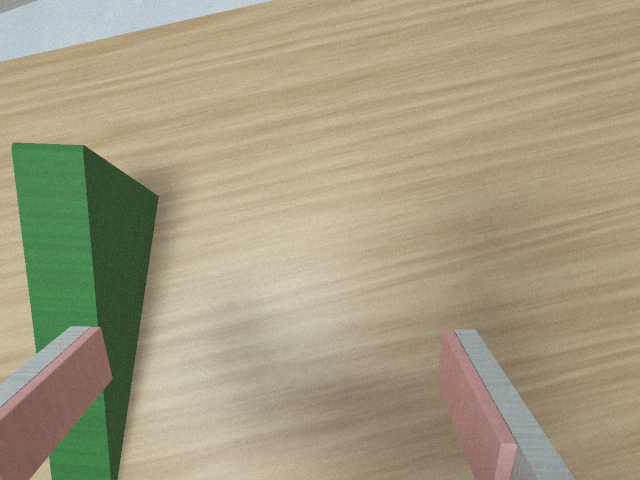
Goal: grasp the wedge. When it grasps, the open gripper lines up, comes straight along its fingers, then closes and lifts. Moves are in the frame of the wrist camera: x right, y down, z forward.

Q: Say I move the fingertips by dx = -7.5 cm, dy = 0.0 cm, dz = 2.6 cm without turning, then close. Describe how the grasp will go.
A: The fingers miss it, and close on air.

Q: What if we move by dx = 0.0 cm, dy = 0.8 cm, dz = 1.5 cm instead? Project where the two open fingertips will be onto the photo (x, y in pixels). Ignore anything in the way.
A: (139, 364) and (421, 367)

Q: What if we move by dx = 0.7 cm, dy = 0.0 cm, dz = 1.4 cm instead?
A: (162, 337) and (447, 339)

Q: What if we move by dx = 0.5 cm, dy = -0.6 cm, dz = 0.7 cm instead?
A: (145, 321) and (452, 323)

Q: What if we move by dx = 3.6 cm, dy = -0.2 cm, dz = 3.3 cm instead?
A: (278, 316) and (521, 318)

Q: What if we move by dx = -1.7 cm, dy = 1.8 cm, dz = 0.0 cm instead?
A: (36, 427) and (365, 433)
